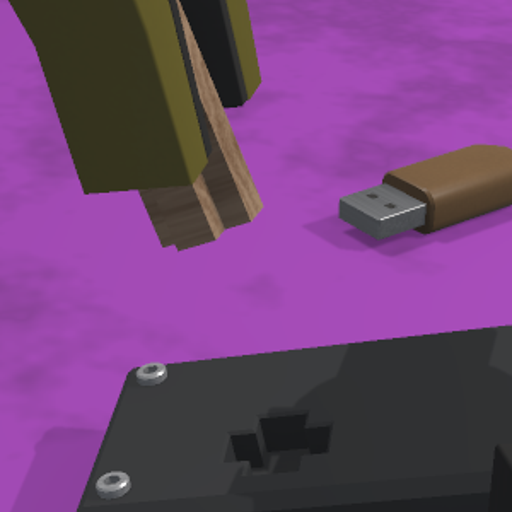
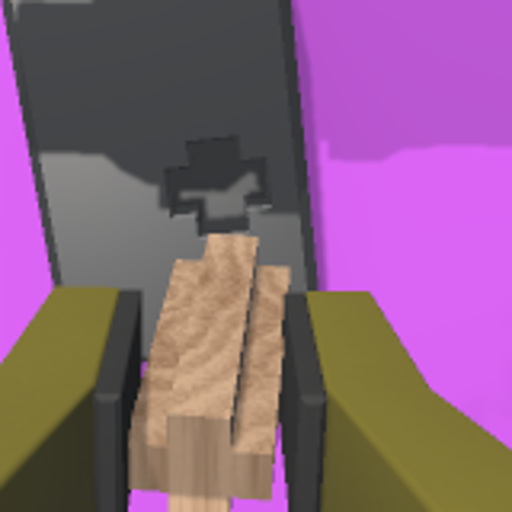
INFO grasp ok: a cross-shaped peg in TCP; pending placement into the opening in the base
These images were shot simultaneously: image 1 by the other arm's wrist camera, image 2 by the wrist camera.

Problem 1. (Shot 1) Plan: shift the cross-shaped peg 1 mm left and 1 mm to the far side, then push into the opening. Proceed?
Not yet. That move goes the wrong way. Tilt the cross-shaped peg's back end 9° right and 10° to the near side, pivoting on its tip. Turn it 8° counterclockwise, as seen from its back end. Move the cross-shaped peg 1 mm right and 1 mm to the far side. Then guide it straight in.

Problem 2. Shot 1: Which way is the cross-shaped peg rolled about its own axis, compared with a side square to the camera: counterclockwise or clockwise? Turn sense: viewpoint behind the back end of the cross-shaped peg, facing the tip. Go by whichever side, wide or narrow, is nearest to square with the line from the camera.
Clockwise

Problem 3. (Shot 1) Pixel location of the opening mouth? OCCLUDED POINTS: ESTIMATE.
(276, 441)

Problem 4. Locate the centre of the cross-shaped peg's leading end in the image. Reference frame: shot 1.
(213, 227)

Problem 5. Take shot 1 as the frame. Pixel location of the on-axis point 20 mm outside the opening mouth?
(245, 313)

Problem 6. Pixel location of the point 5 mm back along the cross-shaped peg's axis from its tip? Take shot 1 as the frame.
(197, 191)

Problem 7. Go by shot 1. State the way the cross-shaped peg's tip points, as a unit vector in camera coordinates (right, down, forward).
[0.39, 0.89, 0.24]

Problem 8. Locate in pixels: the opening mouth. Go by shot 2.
(218, 188)

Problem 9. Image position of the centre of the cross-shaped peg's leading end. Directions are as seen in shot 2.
(232, 283)

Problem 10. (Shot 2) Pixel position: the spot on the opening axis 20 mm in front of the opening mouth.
(217, 235)

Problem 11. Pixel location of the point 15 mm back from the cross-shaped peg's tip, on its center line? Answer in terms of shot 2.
(217, 370)

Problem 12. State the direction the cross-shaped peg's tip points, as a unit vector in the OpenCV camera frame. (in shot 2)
[0.08, -0.48, 0.87]

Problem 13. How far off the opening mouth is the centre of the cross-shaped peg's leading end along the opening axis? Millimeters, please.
34 mm

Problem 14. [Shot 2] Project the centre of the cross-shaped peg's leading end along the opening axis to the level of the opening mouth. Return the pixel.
(230, 194)

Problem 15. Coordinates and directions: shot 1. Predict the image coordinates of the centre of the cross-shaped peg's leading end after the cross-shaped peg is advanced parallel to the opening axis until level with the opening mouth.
(267, 449)

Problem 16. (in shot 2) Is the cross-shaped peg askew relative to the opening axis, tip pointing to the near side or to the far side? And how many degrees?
12° to the near side

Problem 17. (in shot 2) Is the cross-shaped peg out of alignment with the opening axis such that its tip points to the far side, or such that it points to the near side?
Near side
